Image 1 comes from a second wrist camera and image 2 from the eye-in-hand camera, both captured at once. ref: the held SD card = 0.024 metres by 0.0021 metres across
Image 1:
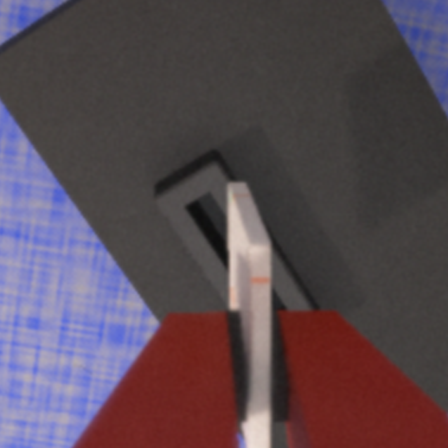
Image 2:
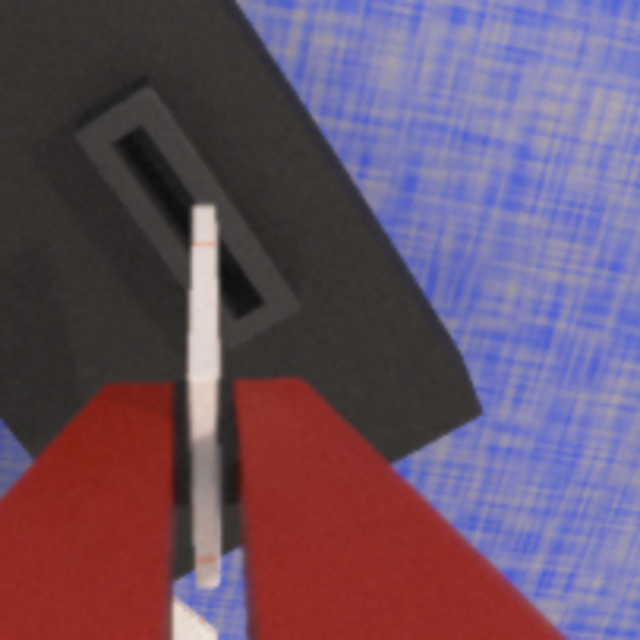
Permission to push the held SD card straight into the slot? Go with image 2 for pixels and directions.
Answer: Not yet. Swing the held SD card's rear end 7 degrees toward the viewer, pivoting on its leading end. Turn it 31 degrees anticlockwise, as seen from its rear end. Shift the held SD card 2 mm to the left and 5 mm toward the viewer. Then slide it straight in.
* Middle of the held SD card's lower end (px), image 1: (237, 272)
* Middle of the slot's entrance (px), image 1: (245, 272)
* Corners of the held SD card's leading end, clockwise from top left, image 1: (228, 182), (244, 181), (246, 359), (230, 359)
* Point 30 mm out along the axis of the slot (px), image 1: (260, 372)
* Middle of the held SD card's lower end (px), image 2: (207, 305)
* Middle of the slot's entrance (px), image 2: (190, 225)
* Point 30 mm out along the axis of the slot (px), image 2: (189, 338)
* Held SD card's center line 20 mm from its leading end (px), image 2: (205, 412)
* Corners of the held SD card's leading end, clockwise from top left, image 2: (194, 206), (214, 205), (219, 396), (201, 396)
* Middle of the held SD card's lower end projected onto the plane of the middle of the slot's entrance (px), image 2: (206, 264)
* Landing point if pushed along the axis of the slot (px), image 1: (233, 240)
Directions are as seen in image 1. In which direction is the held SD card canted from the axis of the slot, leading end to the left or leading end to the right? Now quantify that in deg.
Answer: 2 degrees left
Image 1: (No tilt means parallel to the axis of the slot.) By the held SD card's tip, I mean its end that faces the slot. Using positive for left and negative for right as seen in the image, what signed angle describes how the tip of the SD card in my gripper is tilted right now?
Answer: 2°
